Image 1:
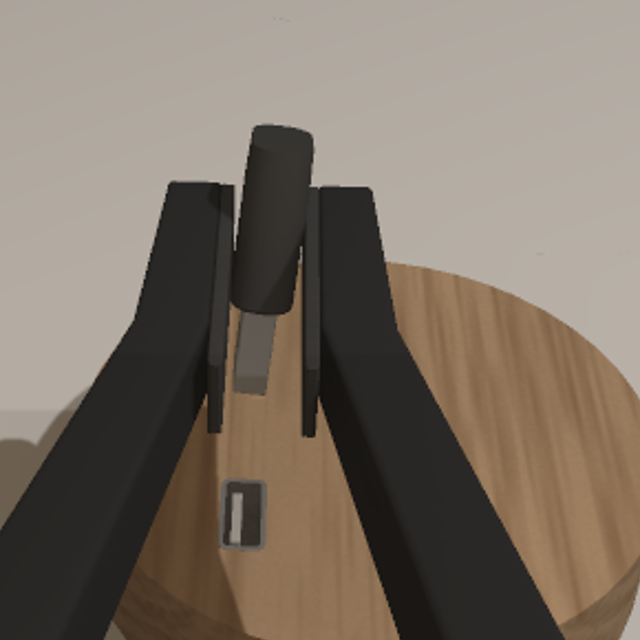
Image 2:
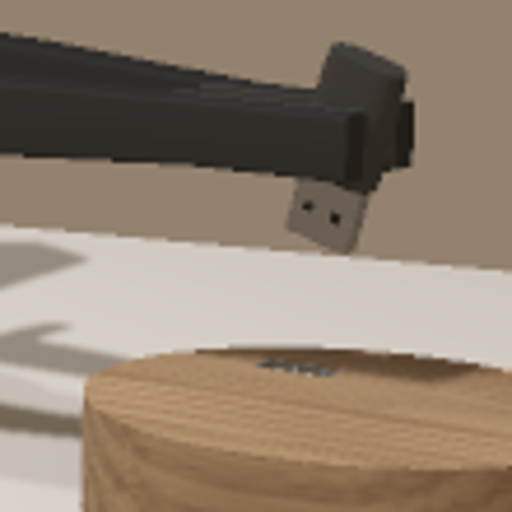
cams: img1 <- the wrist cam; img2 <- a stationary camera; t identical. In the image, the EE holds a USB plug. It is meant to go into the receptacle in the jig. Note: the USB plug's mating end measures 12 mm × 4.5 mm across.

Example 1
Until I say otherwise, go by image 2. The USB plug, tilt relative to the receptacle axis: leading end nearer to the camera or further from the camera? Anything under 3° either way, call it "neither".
further
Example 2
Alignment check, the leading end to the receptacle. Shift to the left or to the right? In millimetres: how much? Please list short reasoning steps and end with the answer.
Leading end at (319, 239), receptacle at (296, 368)
Gap along the axis ≈ 22.9 mm
Pushed straight in, it lands at (316, 372)
Its miss has a component of 19.9 px to the right
Scale that way ≈ 5.85 px/mm
Offset = 19.9 / 5.85 = 3.4 mm
=> left, 3.4 mm
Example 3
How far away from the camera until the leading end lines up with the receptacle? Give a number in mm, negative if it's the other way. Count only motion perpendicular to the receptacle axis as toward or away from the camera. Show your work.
Image 2: leading end at (319, 239), receptacle at (296, 368)
Image 1: leading end at (249, 376), receptacle at (242, 513)
Let g be the gap along the axis, d the offset away from image 2's camera, and s the offset to the right in image 2
s ≈ 3.4 mm
In image 2 it looks 22.1 mm out along the axis: 0.98 g + 0.2 d = 22.1
In image 1 it looks 0.4 mm across the axis (right is positive): -0.91 d - 0.41 s = 0.4
Solving: g = 23.0 mm, d = -2.0 mm
=> 2.0
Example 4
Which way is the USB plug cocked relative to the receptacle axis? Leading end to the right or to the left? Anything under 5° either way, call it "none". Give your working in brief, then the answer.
Leading end at (319, 239)
30 mm back along its center line: (362, 81)
If it were straight, that would be at (323, 66)
The difference has a component of 39.3 px to the right
At about 5.89 px/mm, that's 39.3 / 5.89 = 6.7 mm
Its upper end leans asin(6.7 / 30) = 13° that way, so its leading end points to the left
=> left
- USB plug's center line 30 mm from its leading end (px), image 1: (278, 169)
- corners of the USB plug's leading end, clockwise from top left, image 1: (233, 357), (265, 361), (265, 396), (232, 392)
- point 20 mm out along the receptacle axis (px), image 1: (245, 411)
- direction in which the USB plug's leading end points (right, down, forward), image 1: [-0.12, 0.93, 0.35]
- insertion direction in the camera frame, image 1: [-0.01, 0.79, 0.61]
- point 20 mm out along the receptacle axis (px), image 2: (299, 253)
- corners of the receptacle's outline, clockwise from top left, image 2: (256, 365), (270, 360), (337, 371), (324, 376)
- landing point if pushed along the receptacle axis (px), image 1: (245, 494)
